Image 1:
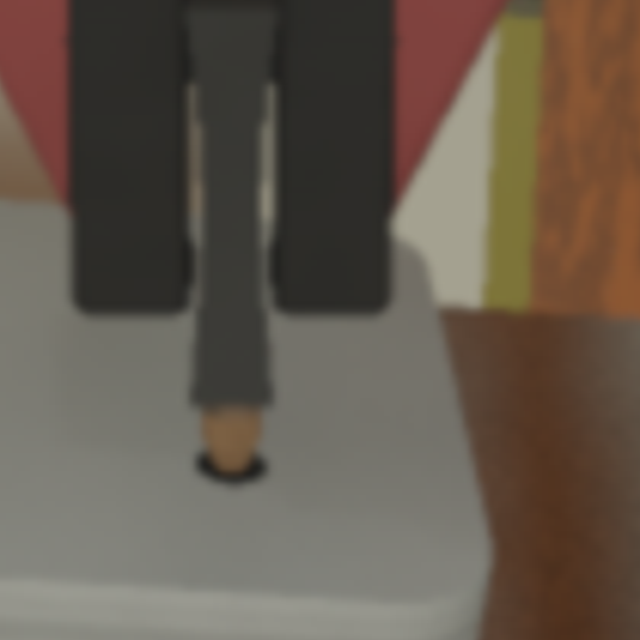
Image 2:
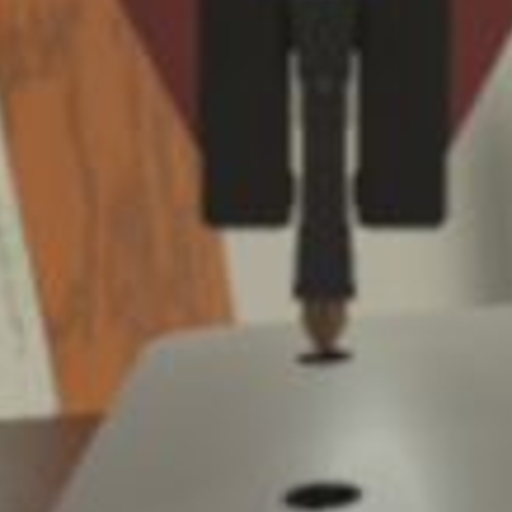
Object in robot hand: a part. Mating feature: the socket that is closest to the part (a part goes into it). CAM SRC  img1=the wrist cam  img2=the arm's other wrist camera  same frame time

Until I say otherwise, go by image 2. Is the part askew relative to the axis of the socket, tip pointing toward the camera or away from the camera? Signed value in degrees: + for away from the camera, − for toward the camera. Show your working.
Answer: If it were straight, the part would be seen about 75° from end-on
It's seen about 66° from end-on
Its tail end leans 75 - 66 = 9° toward the camera, so its tip points away from the camera
=> 9
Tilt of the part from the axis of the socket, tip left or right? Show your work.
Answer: Tip at [324, 346]
20 mm back along its center line: [324, 130]
If it were straight, that would be at [306, 125]
The difference has a component of 16.7 px right
At about 11.68 px/mm, that's 16.7 / 11.68 = 1.4 mm
Its tail end leans asin(1.4 / 20) = 4° that way, so its tip points left
=> left
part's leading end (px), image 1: [231, 466]
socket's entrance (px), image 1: [230, 464]
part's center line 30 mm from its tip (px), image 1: [231, 34]
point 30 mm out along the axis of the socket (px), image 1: [267, 58]
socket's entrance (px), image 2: [324, 357]
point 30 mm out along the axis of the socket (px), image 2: [297, 17]
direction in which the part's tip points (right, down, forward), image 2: [0.00, 0.95, 0.33]
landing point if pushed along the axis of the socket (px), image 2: [324, 353]
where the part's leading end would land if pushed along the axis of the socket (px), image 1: [230, 474]
